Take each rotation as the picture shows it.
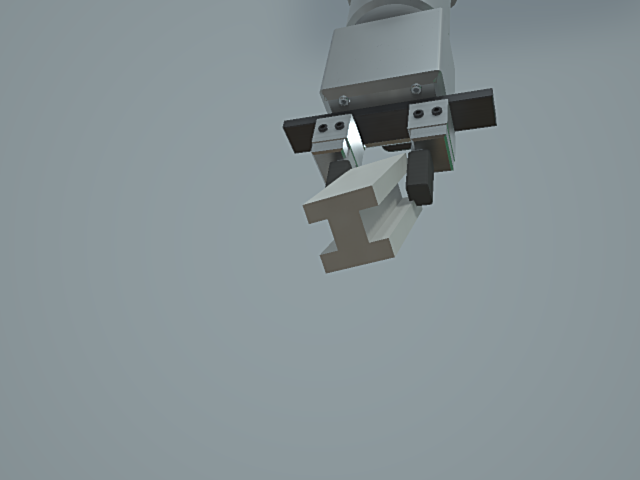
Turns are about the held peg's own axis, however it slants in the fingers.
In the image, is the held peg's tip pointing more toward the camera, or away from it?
toward
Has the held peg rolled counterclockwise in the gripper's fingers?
yes
